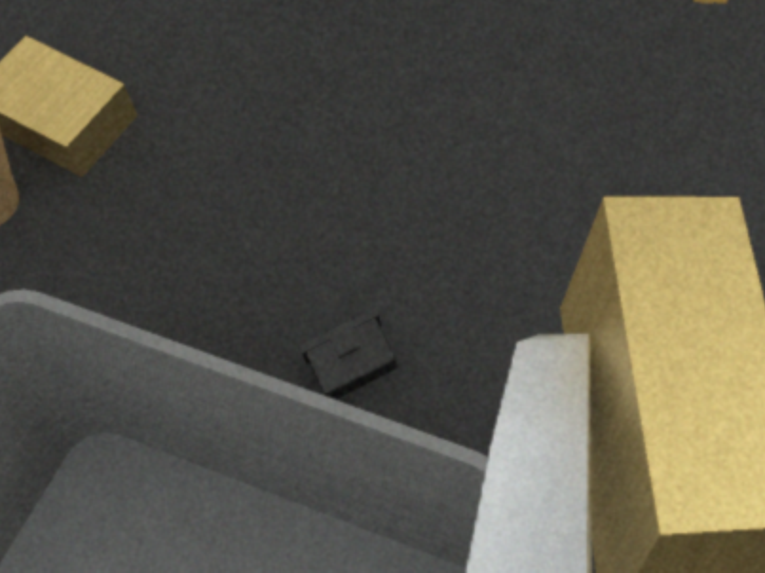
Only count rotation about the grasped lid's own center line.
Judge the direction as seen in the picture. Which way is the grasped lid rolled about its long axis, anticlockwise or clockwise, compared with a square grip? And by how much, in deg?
14° clockwise
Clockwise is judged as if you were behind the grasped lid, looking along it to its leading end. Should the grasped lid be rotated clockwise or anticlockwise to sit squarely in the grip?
Anticlockwise
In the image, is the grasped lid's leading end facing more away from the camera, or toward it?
Away
